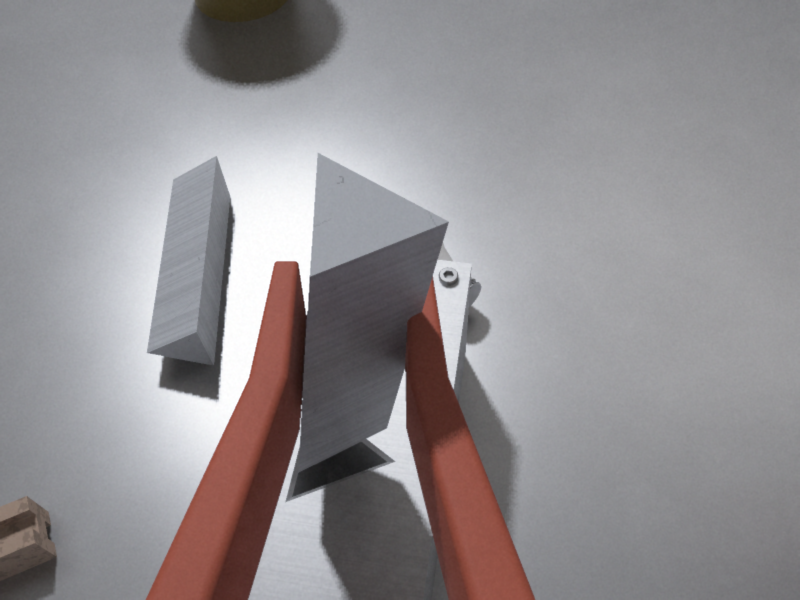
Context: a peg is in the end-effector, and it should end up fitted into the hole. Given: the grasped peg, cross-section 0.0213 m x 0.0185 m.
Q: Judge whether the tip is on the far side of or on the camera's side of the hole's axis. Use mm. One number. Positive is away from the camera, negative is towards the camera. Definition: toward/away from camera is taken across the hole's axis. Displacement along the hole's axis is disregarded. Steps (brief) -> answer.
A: Tip at (330, 425), hole at (331, 452)
Gap along the axis ≈ 13.4 mm
Pushed straight in, it lands at (336, 449)
Its miss has a component of 0.6 px away from the camera
Scale that way ≈ 4.06 px/mm
Offset = 0.6 / 4.06 = 0.1 mm
Final answer: 0.1

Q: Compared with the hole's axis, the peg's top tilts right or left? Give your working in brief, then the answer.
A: Tip at (330, 425)
50 mm back along its center line: (347, 302)
If it were straight, that would be at (293, 298)
The difference has a component of 49.8 px right
At about 6.28 px/mm, that's 49.8 / 6.28 = 7.9 mm
Its top leans asin(7.9 / 50) = 9° that way, so its tip points left
Final answer: right

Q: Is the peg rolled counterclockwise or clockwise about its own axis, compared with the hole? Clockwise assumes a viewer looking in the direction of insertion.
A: counterclockwise

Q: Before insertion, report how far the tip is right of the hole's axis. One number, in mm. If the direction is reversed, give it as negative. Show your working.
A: Tip at (330, 425), hole at (331, 452)
Gap along the axis ≈ 13.4 mm
Pushed straight in, it lands at (336, 449)
Its miss has a component of 6.3 px right
Scale that way ≈ 4.4 px/mm
Offset = 6.3 / 4.4 = 1.4 mm
Final answer: 1.4

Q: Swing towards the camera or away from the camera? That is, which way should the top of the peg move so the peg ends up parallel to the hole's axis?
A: away

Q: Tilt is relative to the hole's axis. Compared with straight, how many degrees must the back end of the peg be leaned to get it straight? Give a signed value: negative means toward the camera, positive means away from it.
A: +4°
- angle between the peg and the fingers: 86°
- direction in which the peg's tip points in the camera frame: [-0.13, 0.53, 0.84]
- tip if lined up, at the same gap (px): (323, 428)
